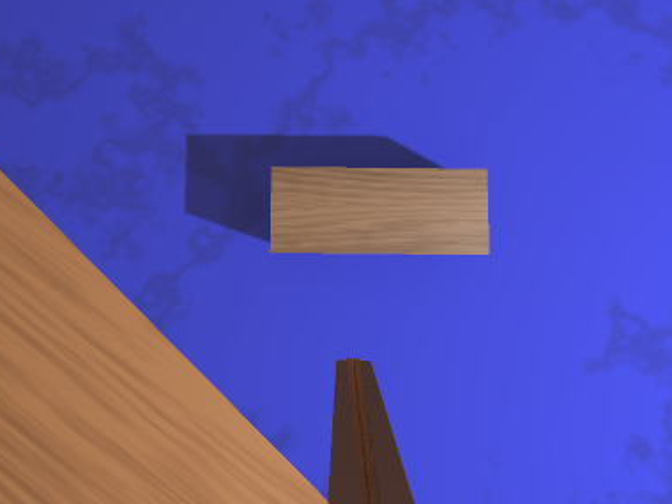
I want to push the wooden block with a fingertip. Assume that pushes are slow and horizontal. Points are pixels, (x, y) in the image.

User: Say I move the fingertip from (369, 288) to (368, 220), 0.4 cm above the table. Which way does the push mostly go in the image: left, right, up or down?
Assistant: up

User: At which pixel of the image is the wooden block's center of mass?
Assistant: (372, 210)

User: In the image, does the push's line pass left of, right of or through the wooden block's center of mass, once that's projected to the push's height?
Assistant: Through it

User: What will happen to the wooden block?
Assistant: It slides along with almost no turn.
